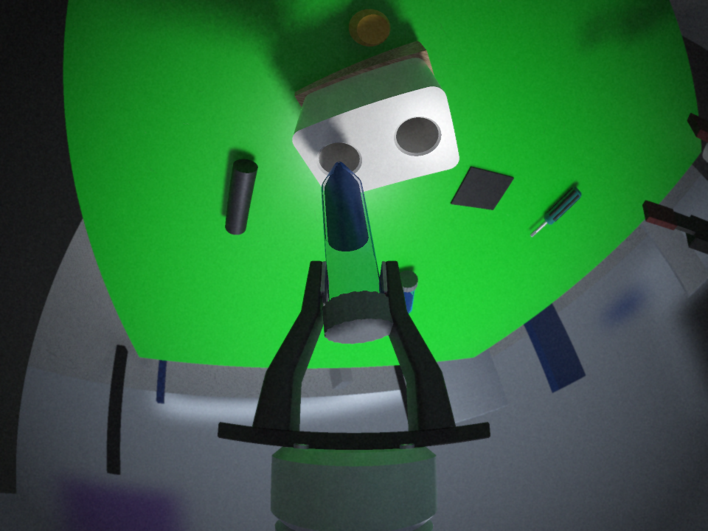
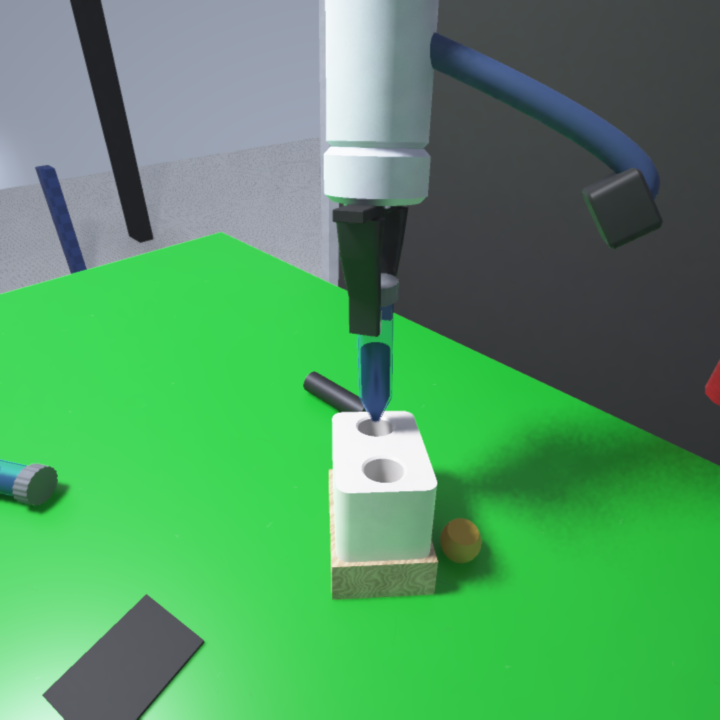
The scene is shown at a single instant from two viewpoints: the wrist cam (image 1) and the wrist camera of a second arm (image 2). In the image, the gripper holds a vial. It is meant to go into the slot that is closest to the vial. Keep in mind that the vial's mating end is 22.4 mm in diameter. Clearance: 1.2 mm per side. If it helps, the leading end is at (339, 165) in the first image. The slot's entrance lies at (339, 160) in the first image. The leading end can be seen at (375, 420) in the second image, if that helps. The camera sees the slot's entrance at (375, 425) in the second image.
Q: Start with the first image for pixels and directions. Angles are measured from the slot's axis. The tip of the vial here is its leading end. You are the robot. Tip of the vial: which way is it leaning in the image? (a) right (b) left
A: b
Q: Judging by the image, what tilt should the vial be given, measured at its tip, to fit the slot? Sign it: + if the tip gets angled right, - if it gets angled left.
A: 6°
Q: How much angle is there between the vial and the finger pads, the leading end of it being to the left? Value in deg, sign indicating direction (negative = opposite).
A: +6
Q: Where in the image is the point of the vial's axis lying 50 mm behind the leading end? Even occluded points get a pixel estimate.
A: (347, 229)
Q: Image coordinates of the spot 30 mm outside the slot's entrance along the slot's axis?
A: (337, 194)
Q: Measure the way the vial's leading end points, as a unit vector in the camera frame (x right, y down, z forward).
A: [-0.11, -0.84, 0.54]
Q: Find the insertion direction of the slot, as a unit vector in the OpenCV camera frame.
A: [0.00, -0.84, 0.55]
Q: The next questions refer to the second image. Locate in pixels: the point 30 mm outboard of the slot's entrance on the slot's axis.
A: (377, 387)
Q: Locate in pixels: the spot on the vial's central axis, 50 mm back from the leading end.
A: (375, 357)
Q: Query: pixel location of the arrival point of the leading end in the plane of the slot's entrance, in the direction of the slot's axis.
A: (375, 425)
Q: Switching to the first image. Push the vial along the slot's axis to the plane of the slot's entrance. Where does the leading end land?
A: (339, 160)
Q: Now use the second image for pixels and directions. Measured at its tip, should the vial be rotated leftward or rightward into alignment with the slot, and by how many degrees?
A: Leftward, 2°
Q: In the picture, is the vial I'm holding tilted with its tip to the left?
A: No
